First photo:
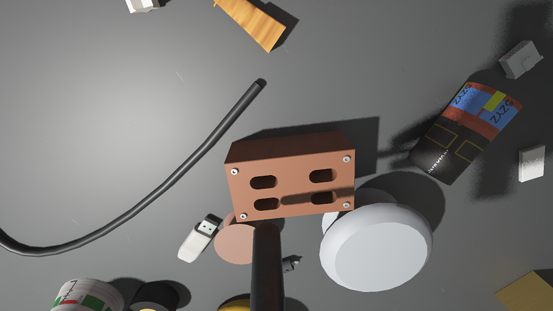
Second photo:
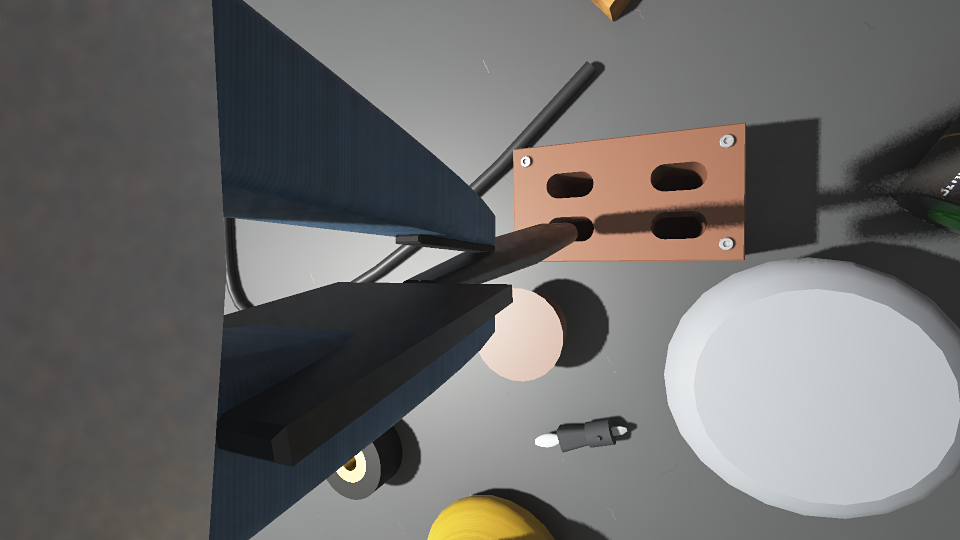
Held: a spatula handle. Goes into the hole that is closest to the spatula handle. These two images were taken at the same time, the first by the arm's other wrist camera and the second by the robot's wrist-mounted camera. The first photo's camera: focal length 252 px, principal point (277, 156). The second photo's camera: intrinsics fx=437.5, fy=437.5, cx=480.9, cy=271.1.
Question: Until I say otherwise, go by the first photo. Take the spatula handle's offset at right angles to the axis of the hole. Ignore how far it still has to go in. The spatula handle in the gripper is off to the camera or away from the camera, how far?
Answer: Away from the camera, 1.8 mm.
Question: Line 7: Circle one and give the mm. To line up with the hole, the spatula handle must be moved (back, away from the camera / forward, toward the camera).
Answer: Forward, toward the camera, 1.8 mm
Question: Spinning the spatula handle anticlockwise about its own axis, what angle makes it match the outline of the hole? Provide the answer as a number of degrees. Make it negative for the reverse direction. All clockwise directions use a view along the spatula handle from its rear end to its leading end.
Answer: 0.0
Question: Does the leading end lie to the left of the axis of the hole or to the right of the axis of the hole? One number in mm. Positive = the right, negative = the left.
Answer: -0.1
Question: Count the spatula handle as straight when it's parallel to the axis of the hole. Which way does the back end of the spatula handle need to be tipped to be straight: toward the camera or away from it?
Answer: The back end needs to be tipped toward the camera.
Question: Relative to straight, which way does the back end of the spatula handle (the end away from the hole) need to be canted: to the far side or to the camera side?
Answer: Camera side
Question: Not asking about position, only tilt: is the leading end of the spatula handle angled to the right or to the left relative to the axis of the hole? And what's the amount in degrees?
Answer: left, 1.2°
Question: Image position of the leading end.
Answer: (266, 225)
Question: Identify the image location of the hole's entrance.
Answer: (267, 204)
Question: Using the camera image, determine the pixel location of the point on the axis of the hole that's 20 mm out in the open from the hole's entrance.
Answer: (266, 224)
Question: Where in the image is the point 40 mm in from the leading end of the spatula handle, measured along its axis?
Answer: (267, 292)
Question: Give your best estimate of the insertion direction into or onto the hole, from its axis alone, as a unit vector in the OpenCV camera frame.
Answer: [-0.03, -0.41, 0.91]
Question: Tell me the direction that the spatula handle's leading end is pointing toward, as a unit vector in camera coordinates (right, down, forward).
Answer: [-0.04, -0.51, 0.86]
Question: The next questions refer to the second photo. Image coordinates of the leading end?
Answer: (557, 232)
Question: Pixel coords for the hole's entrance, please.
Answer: (569, 229)
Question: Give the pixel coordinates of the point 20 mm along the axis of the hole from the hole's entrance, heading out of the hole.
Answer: (557, 227)
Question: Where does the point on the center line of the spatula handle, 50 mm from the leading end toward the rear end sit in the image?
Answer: (507, 253)
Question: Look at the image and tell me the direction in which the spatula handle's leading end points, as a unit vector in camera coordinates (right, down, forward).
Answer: [0.39, -0.18, 0.90]
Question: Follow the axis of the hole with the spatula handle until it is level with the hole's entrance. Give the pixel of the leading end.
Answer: (569, 234)
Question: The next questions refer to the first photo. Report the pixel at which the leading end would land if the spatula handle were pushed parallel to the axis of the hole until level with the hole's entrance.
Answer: (266, 206)
